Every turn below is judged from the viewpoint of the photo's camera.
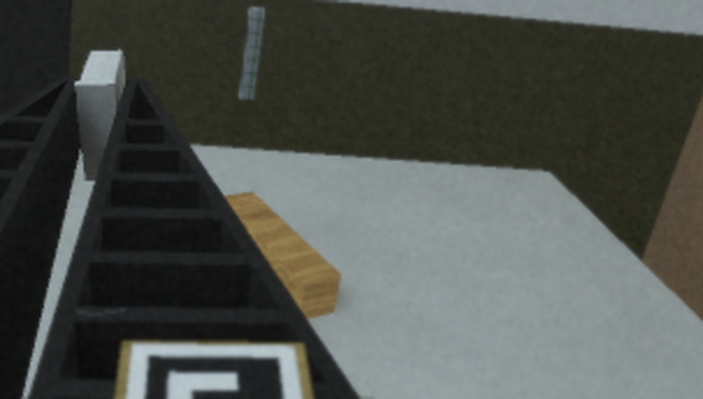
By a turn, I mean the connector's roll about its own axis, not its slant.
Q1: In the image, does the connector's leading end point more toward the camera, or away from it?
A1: Away
